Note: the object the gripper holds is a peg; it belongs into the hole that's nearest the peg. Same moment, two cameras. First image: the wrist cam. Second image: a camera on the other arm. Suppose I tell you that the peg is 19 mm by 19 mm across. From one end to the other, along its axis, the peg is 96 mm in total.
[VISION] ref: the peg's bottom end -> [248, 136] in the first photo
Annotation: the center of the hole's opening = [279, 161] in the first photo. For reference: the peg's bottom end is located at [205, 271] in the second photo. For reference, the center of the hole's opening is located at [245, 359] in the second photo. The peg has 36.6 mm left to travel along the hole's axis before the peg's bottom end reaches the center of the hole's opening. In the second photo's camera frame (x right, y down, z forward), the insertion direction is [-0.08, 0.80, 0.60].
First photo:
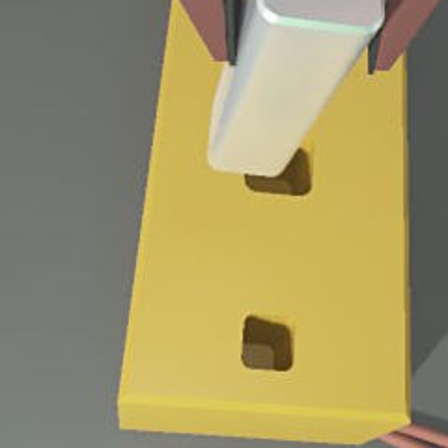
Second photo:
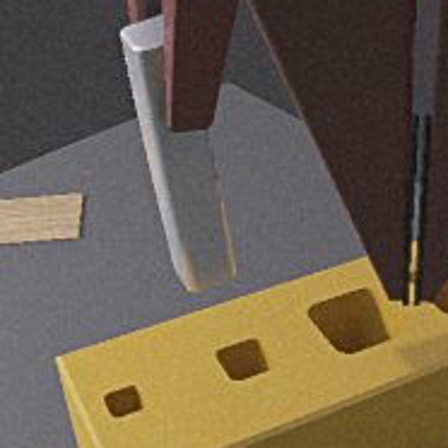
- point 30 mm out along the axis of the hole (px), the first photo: [296, 119]
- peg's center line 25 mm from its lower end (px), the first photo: [261, 106]
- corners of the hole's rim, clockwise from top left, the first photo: [248, 125], [314, 133], [312, 197], [242, 190]
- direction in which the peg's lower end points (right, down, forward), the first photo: [-0.17, 0.37, 0.91]
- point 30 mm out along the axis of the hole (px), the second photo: [242, 298]
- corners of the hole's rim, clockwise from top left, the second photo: [211, 351], [257, 335], [280, 366], [233, 383]
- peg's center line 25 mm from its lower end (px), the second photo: [193, 216]
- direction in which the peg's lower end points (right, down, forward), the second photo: [0.02, 0.75, 0.66]
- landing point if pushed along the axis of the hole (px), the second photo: [211, 346]
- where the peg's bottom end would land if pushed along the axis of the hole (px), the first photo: [233, 185]
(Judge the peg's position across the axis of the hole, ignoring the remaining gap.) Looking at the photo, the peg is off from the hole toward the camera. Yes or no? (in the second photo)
No
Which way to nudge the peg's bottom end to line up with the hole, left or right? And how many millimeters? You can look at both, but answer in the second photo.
right, 12.5 mm
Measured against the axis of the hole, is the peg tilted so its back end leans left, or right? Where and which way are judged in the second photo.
left
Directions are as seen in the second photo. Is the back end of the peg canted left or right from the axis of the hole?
left
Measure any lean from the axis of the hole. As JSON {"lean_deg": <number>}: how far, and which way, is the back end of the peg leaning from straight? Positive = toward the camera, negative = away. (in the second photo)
{"lean_deg": 3}
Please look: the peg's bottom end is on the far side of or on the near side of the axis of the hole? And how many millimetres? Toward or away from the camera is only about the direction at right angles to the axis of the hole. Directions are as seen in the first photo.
near side, 11.4 mm
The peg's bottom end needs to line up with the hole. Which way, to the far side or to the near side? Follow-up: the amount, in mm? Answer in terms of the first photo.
far side, 11.4 mm
